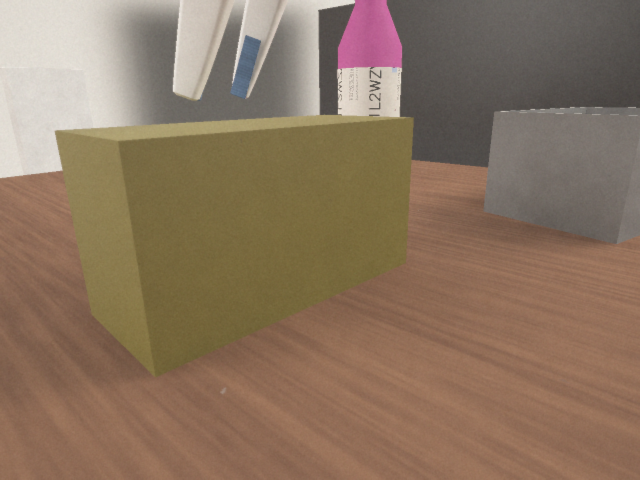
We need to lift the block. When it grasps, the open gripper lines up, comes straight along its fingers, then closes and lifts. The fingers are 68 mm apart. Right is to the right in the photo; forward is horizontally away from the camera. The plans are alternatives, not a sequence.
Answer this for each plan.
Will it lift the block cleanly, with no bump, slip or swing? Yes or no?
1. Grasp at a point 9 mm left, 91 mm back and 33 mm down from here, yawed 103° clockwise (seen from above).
No
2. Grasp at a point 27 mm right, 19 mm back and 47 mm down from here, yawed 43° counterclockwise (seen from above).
Yes
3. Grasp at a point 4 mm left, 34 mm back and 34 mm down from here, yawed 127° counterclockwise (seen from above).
No
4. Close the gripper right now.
No
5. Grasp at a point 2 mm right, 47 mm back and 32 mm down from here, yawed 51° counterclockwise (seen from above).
Yes
